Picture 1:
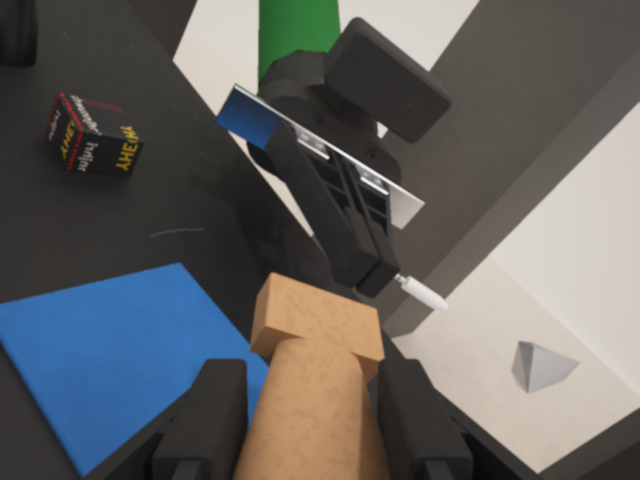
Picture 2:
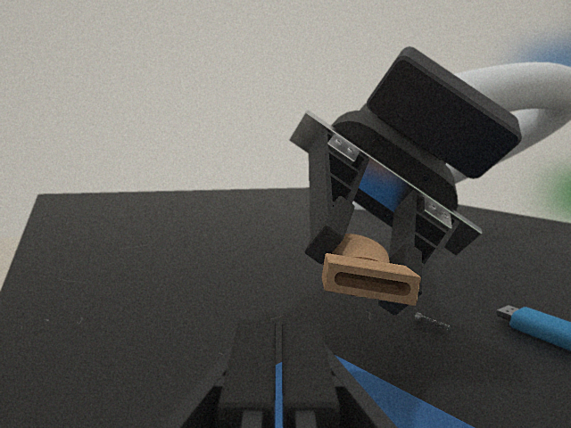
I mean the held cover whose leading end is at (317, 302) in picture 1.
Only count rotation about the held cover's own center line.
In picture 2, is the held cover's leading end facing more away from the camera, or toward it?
toward
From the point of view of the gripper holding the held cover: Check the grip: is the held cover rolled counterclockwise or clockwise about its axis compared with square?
clockwise
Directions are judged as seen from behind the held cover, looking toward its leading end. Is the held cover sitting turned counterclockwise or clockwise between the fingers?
clockwise
